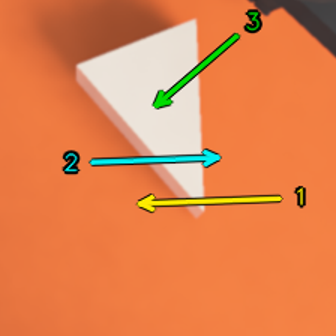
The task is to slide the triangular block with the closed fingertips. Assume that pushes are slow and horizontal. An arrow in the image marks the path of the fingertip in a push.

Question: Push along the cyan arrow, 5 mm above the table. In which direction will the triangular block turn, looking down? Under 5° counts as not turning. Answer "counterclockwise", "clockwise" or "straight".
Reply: counterclockwise
